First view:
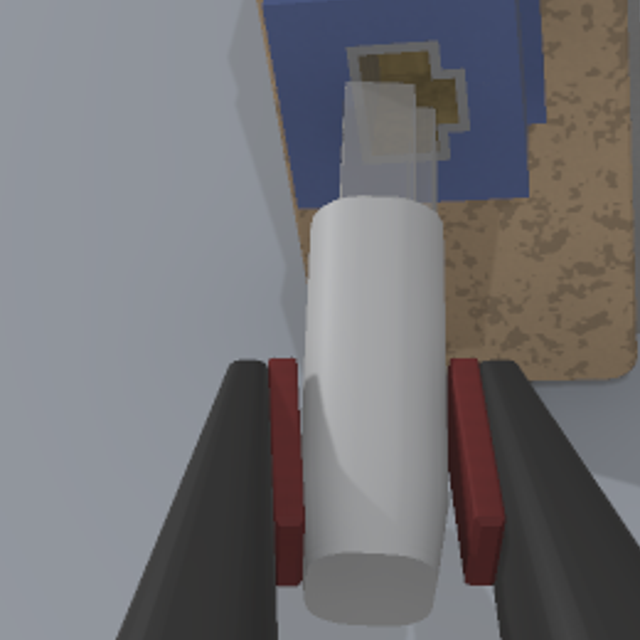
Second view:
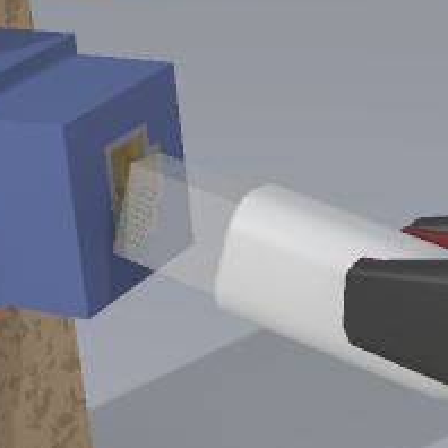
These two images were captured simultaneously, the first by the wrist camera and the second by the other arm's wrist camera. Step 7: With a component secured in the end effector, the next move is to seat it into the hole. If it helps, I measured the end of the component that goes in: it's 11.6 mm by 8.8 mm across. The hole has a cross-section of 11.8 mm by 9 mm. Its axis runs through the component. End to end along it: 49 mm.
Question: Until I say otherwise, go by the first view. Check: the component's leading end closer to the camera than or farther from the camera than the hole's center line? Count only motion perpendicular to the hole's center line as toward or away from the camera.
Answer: Farther
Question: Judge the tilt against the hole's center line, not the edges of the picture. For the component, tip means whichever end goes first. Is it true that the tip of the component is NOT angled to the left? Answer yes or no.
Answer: no
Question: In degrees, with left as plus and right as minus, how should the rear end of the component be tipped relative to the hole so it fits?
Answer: +4°
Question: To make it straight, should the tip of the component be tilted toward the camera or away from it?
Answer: The tip should be tilted 14° away from the camera.
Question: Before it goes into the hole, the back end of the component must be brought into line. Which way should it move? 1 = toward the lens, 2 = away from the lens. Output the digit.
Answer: 1
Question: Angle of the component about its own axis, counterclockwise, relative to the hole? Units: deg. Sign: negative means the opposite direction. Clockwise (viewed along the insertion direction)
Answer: -10
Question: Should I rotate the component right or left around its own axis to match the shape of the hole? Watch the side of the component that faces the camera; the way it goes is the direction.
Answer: Left
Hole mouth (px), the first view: (399, 104)
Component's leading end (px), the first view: (377, 121)
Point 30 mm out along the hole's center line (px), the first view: (381, 305)
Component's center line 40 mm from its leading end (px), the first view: (371, 491)
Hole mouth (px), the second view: (132, 188)
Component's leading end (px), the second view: (134, 201)
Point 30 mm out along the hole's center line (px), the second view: (353, 217)
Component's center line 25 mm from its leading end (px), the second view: (319, 275)
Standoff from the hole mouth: 1.7 mm
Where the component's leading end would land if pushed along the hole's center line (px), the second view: (122, 200)
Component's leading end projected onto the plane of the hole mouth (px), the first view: (378, 111)
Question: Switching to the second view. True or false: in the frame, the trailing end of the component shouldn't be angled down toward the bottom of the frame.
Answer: True
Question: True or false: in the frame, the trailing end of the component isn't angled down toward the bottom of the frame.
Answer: False
